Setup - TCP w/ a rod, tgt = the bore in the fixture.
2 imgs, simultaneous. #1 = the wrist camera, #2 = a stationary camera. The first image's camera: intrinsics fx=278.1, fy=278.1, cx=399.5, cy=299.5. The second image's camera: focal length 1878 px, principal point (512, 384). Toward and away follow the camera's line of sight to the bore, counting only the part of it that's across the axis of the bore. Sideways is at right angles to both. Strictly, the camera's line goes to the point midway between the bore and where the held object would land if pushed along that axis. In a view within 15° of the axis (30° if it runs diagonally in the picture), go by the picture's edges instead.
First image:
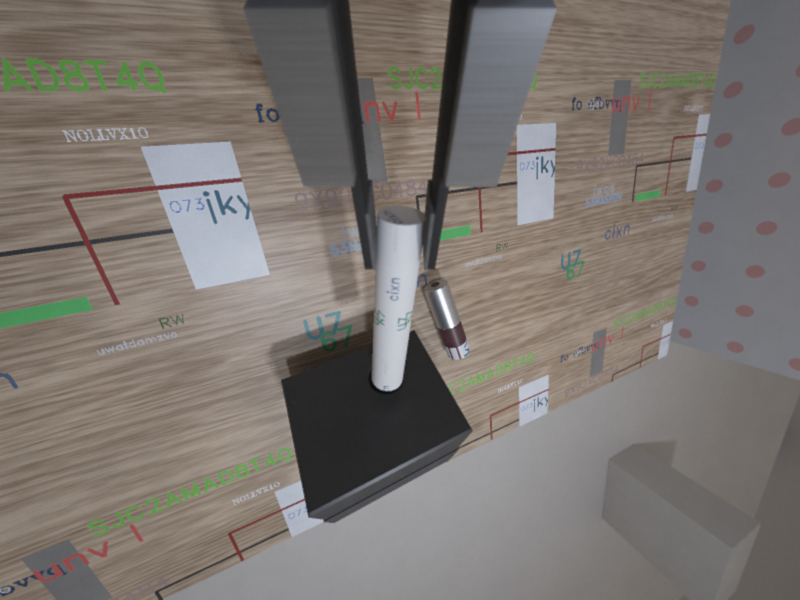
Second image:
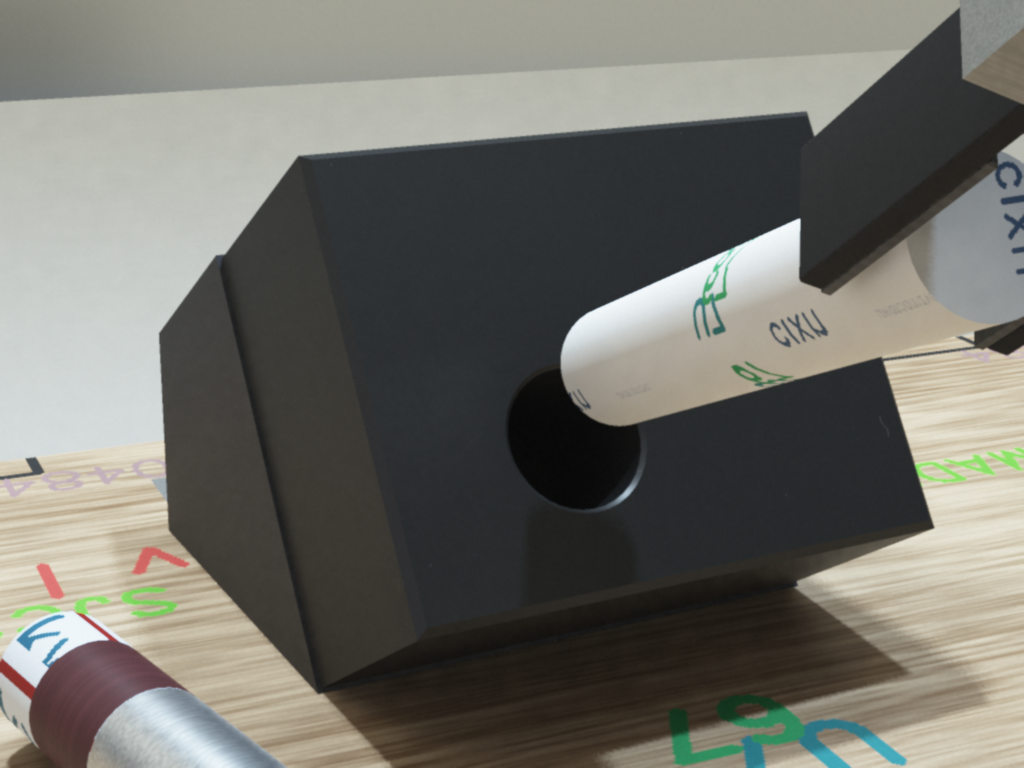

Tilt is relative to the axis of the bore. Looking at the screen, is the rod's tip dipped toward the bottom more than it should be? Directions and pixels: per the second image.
No

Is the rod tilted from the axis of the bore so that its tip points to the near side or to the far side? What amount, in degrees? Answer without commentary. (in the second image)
far side, 10°

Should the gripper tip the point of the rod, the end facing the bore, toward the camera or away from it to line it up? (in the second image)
Toward the camera

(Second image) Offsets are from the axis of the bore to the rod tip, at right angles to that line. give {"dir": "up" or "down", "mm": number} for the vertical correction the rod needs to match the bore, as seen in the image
{"dir": "down", "mm": 5.9}

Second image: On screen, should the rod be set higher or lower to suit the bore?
lower

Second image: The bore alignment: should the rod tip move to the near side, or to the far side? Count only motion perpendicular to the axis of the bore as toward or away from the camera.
near side

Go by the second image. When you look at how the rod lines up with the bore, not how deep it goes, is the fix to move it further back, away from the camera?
No
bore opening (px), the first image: (386, 376)
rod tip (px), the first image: (387, 377)
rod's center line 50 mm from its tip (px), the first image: (392, 317)
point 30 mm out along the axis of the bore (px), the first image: (385, 354)
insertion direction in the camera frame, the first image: [-0.03, 0.63, 0.77]
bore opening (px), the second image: (577, 437)
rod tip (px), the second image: (617, 365)
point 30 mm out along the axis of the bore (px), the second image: (664, 382)
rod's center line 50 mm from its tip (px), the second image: (759, 315)
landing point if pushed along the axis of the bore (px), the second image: (577, 393)
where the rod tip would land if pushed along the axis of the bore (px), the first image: (387, 386)
